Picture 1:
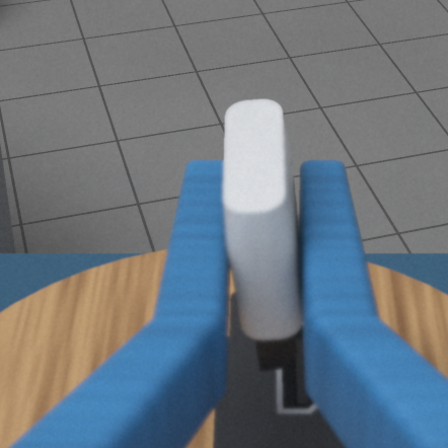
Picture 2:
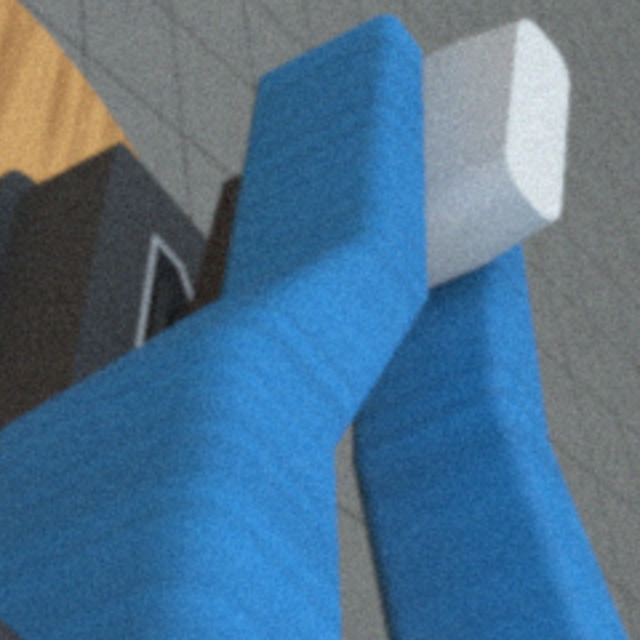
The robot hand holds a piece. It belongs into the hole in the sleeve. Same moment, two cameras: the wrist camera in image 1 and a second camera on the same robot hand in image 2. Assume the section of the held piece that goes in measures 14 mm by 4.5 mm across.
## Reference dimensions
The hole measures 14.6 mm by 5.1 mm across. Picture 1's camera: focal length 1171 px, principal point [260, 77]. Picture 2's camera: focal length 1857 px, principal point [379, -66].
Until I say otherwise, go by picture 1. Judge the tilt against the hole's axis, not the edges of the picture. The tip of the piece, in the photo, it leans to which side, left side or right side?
right
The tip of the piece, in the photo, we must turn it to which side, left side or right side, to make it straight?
left
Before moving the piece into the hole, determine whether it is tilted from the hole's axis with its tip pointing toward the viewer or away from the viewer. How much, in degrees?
9 degrees away
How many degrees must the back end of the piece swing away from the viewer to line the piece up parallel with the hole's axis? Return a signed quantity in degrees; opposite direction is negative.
9
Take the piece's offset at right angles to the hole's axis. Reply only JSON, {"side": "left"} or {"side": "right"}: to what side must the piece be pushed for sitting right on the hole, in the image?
{"side": "right"}
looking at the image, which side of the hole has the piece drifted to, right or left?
left
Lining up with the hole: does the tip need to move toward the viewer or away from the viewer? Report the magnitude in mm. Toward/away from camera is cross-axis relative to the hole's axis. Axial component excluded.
0.3 mm away
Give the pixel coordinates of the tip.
[278, 323]
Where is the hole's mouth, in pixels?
[301, 365]
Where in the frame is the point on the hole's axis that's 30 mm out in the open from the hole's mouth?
[306, 174]
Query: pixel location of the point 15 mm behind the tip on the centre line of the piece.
[266, 242]
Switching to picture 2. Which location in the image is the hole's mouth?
[166, 326]
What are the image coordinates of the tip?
[222, 265]
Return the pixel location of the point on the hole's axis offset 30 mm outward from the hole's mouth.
[500, 167]
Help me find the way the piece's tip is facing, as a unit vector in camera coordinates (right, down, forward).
[-0.79, 0.43, 0.44]
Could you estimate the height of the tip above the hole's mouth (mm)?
7.3
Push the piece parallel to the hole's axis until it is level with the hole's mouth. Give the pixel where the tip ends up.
[143, 303]
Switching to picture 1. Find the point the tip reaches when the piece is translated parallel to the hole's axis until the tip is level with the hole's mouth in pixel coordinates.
[277, 366]
